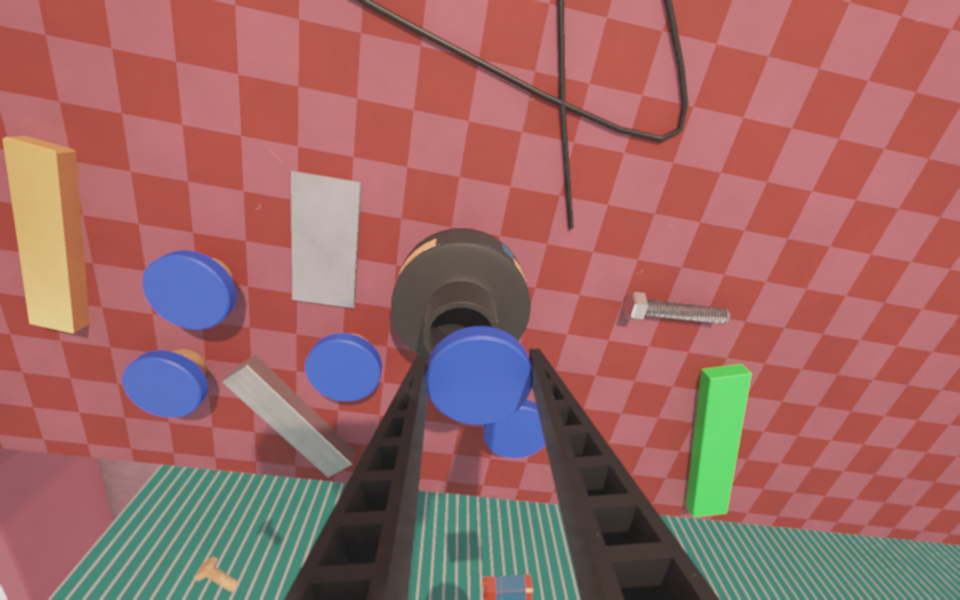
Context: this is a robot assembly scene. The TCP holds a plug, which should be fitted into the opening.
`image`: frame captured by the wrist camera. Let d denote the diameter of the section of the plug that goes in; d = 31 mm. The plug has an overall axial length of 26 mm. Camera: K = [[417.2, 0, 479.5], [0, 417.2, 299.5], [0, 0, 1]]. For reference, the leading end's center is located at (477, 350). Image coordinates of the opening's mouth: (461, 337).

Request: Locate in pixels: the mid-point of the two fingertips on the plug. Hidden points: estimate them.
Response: (478, 365)
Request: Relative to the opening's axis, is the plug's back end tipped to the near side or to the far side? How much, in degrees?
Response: 0°
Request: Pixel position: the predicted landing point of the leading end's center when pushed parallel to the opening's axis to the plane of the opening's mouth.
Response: (476, 337)
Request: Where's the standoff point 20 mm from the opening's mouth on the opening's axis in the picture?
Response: (461, 359)
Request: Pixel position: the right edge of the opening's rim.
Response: (494, 335)
